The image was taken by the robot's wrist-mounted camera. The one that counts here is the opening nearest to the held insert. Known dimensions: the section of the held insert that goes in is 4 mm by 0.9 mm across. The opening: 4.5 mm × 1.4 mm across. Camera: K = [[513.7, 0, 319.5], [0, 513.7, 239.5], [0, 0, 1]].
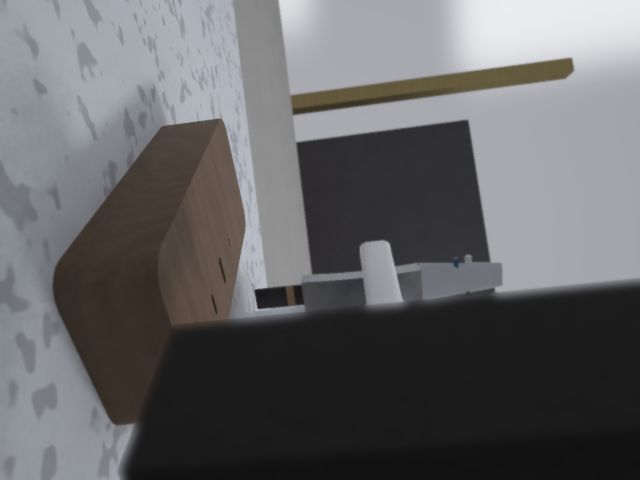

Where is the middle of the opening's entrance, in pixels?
(214, 304)
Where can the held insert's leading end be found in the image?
(256, 299)
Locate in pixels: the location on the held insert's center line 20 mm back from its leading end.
(366, 288)
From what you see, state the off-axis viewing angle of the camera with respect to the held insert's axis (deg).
79 deg
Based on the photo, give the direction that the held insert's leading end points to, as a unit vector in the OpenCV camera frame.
[-0.99, 0.11, 0.06]
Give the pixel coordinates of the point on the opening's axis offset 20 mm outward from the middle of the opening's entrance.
(319, 291)
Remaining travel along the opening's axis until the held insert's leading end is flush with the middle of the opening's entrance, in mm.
8.5 mm
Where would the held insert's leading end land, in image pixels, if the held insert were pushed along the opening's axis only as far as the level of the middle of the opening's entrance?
(209, 305)
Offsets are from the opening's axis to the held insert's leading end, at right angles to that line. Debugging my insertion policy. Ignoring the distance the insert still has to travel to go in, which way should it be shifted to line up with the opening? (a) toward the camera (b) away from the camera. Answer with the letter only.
b
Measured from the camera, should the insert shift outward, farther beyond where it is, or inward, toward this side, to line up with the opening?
Outward
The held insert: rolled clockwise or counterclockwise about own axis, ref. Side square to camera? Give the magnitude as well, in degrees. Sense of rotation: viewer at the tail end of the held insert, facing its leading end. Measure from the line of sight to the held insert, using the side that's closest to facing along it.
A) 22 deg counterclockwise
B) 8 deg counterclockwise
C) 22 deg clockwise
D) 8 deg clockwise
A
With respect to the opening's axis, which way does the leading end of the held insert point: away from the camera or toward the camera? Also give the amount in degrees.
Away, 2 deg
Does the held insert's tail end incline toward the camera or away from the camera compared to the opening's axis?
Toward
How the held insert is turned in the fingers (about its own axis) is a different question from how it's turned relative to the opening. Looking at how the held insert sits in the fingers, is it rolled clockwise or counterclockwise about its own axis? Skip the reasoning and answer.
Clockwise
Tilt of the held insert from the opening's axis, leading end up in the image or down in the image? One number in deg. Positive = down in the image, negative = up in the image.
-1
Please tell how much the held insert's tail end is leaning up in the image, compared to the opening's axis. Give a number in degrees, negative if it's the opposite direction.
-1
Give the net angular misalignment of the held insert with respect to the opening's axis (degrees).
2 deg
